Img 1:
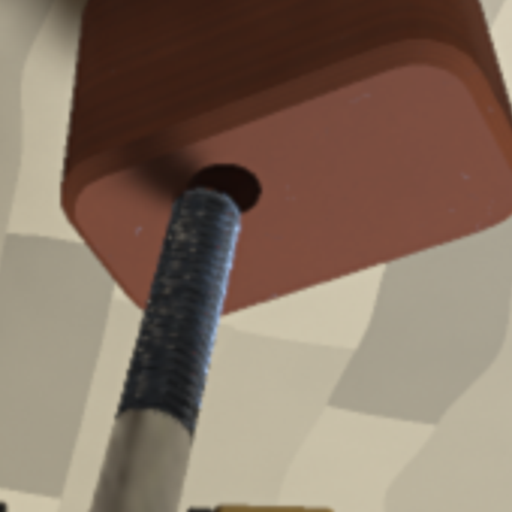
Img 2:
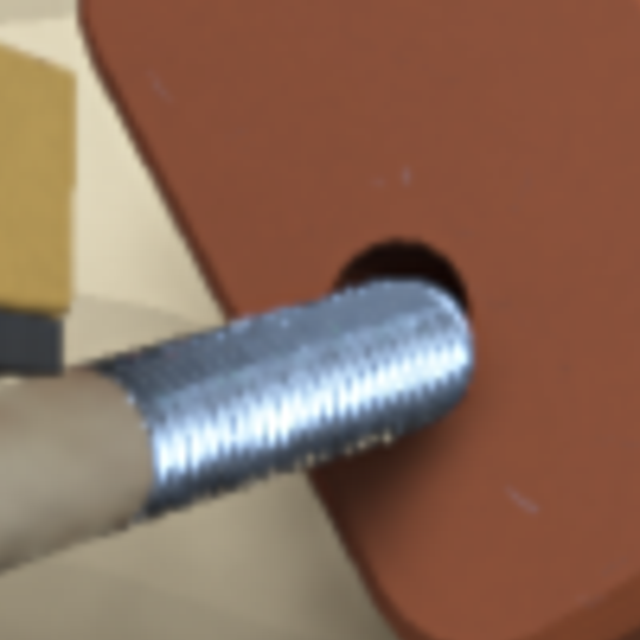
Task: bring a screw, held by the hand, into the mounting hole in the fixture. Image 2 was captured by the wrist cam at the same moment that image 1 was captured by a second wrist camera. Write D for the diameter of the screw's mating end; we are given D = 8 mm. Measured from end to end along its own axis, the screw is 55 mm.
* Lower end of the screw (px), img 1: [206, 212]
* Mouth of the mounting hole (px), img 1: [224, 190]
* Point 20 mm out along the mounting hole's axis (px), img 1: [227, 334]
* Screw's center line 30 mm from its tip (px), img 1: [151, 440]
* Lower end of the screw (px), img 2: [407, 353]
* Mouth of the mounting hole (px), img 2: [395, 318]
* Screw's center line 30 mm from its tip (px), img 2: [73, 455]
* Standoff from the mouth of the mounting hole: 2 mm
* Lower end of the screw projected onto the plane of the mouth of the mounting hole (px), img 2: [426, 354]
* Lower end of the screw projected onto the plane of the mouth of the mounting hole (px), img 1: [206, 200]

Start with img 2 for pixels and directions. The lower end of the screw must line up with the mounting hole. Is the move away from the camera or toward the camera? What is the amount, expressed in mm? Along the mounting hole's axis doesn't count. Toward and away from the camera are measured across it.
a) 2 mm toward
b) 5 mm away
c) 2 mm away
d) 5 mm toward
c

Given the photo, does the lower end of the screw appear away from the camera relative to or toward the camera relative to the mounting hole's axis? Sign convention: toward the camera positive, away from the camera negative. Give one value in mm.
+2

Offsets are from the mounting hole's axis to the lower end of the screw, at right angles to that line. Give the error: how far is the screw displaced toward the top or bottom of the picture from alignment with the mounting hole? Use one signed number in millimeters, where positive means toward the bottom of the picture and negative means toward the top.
+2 mm

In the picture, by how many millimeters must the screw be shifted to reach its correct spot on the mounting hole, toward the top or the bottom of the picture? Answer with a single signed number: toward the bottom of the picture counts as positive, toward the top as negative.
-2 mm

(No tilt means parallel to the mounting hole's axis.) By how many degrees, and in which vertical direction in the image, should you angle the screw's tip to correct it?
10° down

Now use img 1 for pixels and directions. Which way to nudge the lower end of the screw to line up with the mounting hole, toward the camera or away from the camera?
Toward

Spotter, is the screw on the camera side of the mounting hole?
No
